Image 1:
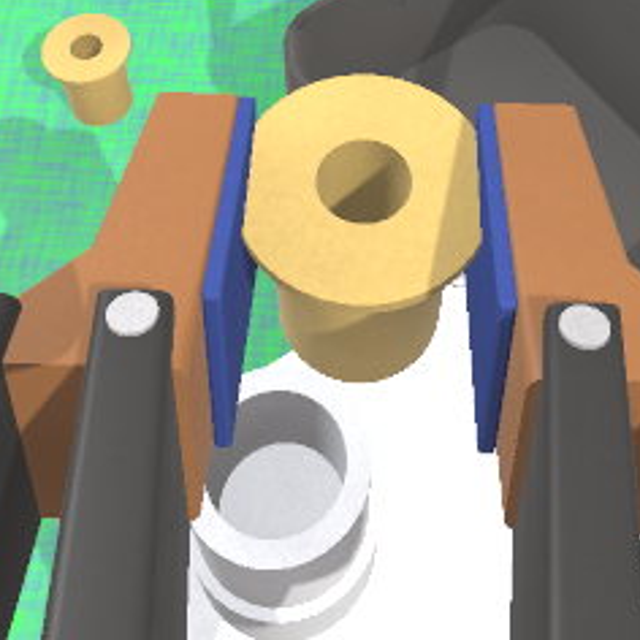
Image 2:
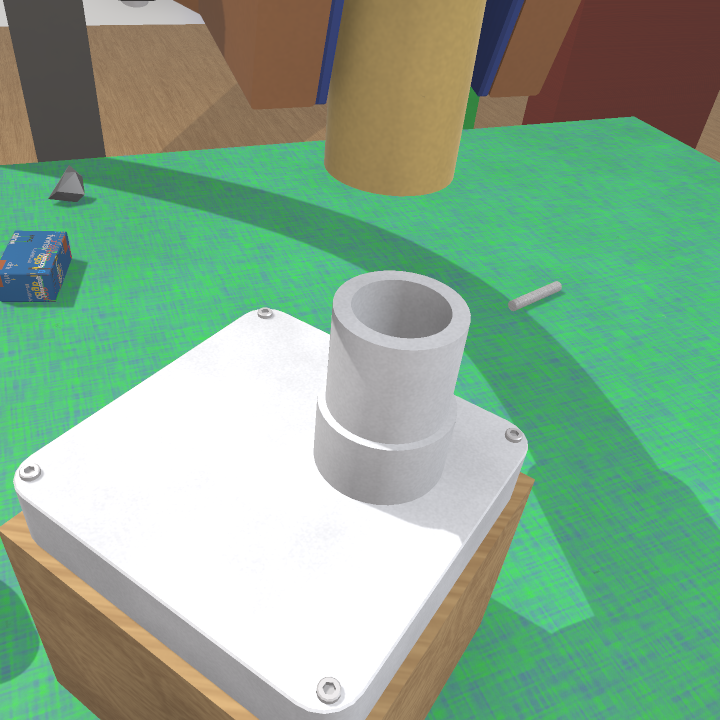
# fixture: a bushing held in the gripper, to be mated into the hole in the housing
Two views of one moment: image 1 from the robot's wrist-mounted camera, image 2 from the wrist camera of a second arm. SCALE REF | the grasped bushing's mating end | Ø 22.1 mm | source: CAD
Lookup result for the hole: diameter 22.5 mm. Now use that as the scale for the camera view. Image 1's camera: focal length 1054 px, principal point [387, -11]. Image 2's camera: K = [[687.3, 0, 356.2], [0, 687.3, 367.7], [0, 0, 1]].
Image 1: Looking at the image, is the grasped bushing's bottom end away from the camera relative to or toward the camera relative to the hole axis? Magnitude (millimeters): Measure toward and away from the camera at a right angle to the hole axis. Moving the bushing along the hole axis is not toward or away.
away, 8.3 mm

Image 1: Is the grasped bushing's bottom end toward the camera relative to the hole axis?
no
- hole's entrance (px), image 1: [275, 461]
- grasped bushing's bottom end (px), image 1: [359, 303]
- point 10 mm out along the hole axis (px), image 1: [272, 440]
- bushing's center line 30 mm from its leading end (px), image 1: [363, 191]
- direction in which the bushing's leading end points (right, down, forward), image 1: [-0.03, 0.65, 0.76]
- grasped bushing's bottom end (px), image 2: [388, 166]
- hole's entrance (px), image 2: [401, 307]
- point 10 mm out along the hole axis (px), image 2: [407, 268]
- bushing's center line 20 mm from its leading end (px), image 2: [404, 40]
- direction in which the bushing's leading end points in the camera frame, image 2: [-0.09, 0.77, 0.63]
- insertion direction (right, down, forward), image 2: [-0.09, 0.77, 0.63]
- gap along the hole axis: 37.6 mm
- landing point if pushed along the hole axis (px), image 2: [367, 342]
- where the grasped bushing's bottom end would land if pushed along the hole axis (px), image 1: [356, 401]

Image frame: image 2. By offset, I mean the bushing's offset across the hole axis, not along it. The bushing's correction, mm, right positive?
6.2 mm

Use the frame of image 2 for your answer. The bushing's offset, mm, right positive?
-6.2 mm
